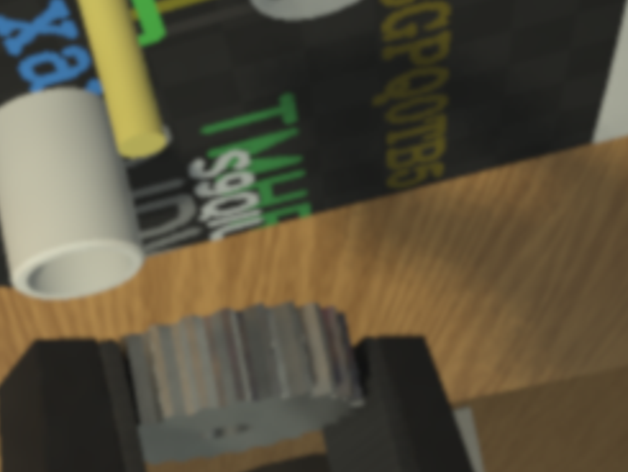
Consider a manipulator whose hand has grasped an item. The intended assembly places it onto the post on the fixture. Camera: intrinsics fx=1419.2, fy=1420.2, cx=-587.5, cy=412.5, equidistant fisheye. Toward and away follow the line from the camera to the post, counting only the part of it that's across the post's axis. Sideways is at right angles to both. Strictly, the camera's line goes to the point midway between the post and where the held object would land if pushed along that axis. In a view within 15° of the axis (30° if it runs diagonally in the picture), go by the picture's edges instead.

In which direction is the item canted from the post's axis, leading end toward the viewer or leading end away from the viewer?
toward
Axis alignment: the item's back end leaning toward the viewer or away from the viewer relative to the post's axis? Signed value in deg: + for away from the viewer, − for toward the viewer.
5
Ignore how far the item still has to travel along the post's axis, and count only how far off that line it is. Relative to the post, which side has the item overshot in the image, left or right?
Right
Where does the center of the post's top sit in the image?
[142, 145]
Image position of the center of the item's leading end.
[209, 347]
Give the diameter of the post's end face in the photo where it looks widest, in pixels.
49
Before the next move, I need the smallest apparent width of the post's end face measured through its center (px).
22
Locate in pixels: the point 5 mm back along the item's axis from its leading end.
[218, 397]
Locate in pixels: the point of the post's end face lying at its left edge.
[118, 151]
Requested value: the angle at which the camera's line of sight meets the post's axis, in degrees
64
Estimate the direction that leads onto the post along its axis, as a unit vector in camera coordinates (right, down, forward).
[-0.02, -0.95, 0.32]
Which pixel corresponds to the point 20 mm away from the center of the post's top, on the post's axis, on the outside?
[183, 324]
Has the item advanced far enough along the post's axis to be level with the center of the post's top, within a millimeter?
no
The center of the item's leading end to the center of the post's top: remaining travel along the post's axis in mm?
22.8 mm
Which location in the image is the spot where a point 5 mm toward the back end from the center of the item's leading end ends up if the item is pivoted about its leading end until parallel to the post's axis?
[219, 396]
